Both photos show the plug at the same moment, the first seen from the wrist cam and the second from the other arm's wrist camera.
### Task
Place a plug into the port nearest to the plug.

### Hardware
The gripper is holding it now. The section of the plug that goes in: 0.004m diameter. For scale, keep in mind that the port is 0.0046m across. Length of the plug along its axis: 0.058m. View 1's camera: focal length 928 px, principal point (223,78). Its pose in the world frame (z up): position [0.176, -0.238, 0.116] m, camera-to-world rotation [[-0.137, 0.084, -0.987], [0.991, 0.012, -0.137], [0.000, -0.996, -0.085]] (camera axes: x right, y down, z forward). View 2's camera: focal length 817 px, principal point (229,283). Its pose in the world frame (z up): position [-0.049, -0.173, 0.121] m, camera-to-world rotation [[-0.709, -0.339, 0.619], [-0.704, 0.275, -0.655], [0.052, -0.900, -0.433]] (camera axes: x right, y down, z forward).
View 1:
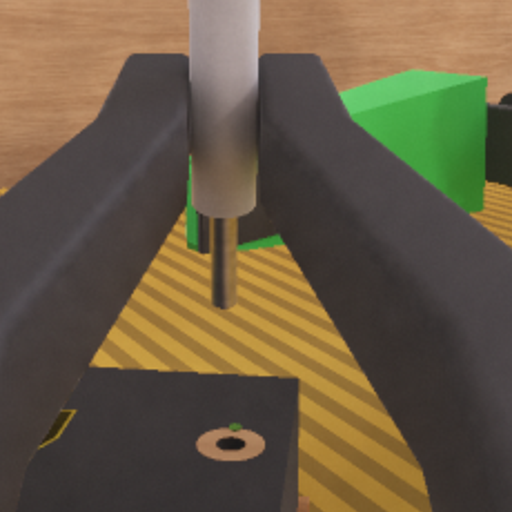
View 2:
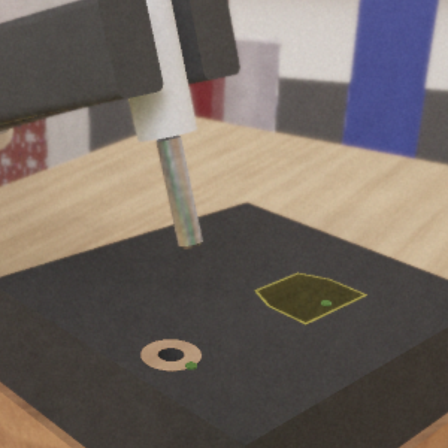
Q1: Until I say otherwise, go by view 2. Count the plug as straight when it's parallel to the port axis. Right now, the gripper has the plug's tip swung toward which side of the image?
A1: Right
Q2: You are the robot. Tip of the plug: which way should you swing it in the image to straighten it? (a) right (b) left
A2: b
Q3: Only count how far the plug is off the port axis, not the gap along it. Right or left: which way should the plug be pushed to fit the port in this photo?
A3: It should be pushed to the left.
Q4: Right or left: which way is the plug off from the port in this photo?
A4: It's off to the right.
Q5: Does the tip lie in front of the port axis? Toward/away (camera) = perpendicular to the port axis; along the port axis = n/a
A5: yes
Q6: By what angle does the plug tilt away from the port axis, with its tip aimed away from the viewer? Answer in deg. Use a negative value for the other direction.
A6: -11
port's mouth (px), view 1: (230,444)
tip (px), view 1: (223,304)
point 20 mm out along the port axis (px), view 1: (230,315)
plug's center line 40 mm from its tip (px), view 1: (223,60)
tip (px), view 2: (191,246)
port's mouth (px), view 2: (171,354)
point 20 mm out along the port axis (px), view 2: (173,248)
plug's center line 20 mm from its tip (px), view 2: (164,122)
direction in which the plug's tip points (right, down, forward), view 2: [0.19, 0.95, 0.25]
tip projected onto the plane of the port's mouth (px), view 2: (187,358)
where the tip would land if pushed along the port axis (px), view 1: (223,435)
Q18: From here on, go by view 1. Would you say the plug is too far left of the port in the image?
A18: Yes
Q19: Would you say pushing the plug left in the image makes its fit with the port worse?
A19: Yes
